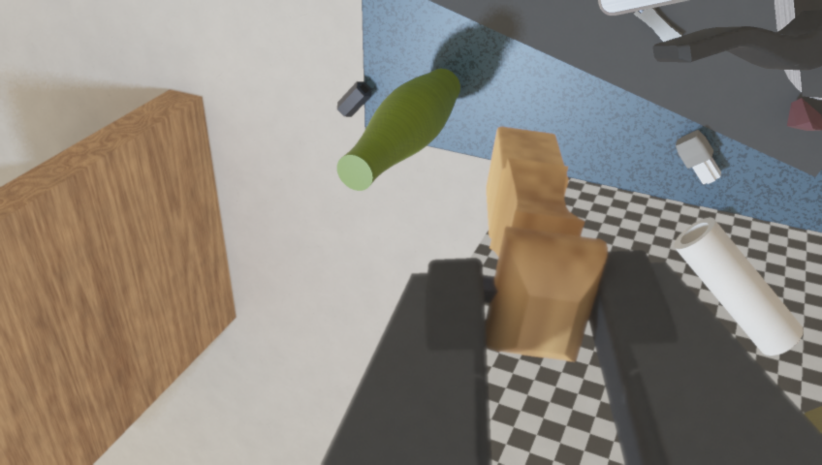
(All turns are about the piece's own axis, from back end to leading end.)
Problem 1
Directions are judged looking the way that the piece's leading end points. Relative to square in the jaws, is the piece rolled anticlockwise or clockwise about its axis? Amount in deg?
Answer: 12° clockwise
